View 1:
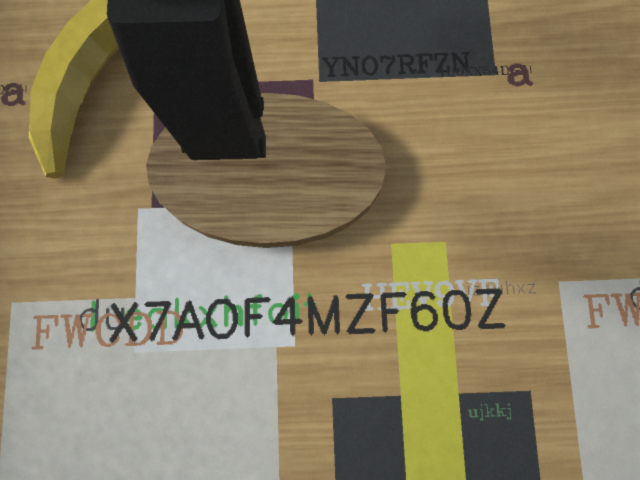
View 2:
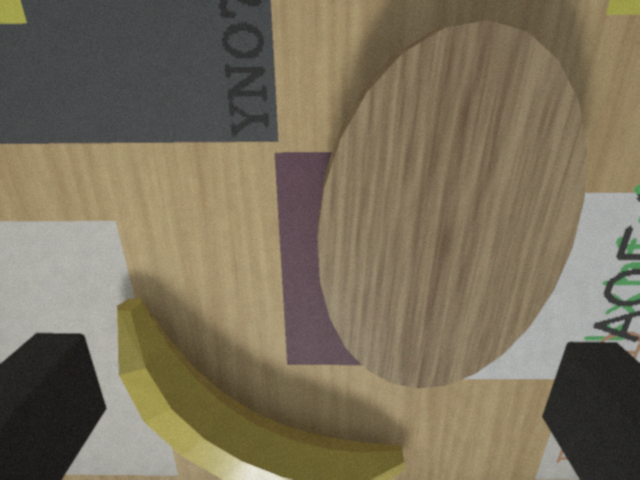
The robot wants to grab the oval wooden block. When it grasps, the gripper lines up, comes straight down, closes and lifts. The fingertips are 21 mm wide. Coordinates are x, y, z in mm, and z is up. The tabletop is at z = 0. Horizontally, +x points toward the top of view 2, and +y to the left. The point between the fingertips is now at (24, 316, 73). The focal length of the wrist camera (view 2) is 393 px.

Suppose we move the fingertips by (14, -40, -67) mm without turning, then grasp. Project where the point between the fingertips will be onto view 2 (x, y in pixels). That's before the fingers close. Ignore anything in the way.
(442, 202)

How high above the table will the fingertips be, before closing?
5 mm

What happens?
It's held firmly, and lifts cleanly.
